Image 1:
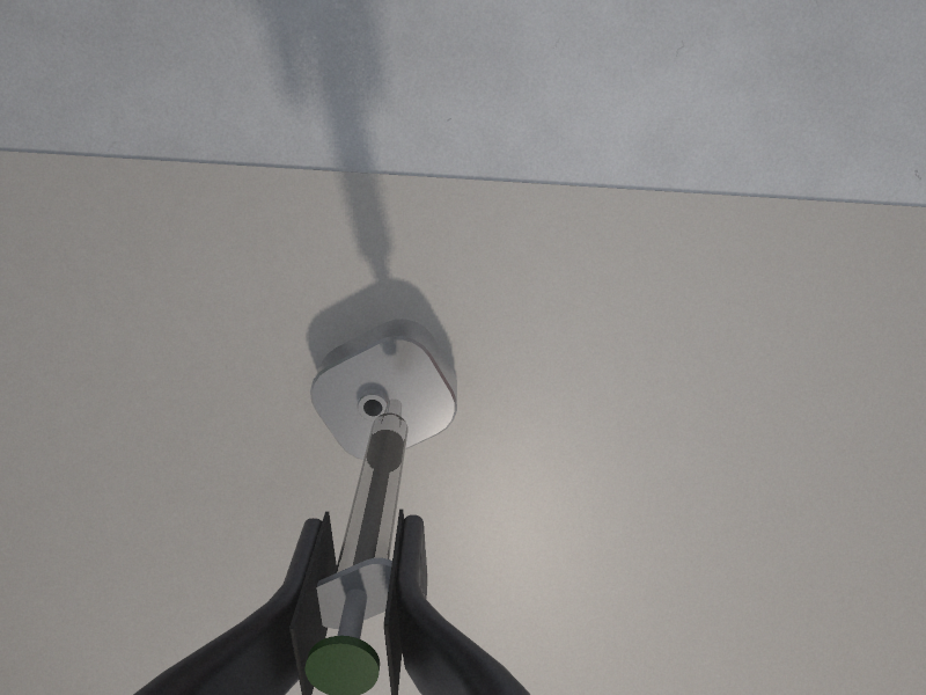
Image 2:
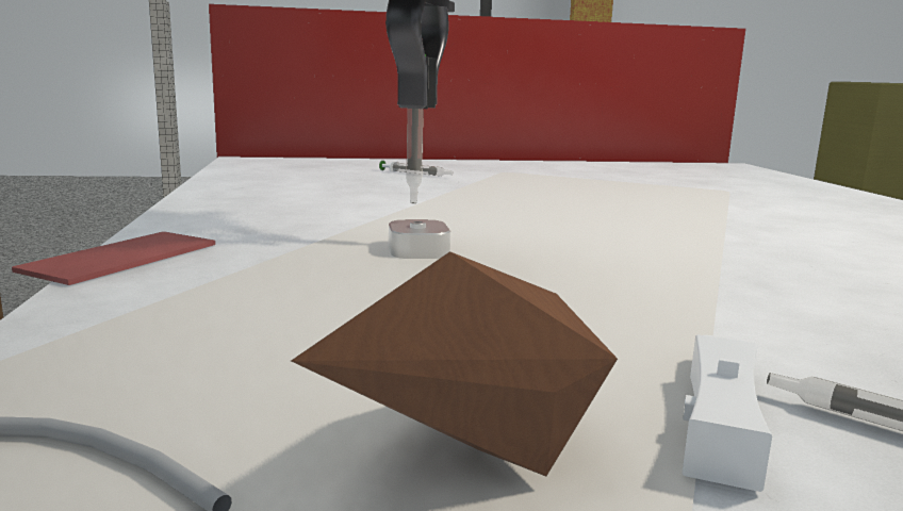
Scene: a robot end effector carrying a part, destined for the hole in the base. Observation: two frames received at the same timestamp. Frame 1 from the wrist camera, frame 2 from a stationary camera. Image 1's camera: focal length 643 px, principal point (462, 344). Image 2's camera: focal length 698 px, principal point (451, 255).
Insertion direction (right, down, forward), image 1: [0.00, -0.38, 0.92]
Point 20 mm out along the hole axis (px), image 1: (363, 444)
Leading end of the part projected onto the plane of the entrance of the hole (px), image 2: (413, 218)
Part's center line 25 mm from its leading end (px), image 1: (384, 454)
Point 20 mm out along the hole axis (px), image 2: (418, 188)
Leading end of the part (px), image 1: (394, 405)
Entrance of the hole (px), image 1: (372, 407)
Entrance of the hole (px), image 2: (417, 222)
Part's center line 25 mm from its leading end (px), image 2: (414, 161)
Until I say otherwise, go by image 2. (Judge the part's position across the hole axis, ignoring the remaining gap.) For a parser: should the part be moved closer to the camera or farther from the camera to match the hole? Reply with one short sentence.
It should be moved closer to the camera.
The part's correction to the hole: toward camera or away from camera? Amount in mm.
Toward camera, 9.1 mm.
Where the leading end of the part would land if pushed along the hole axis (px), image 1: (397, 389)
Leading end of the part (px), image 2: (413, 203)
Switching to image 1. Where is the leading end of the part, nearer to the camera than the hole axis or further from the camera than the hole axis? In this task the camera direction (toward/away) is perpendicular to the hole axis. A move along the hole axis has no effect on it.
Nearer
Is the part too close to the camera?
Yes.
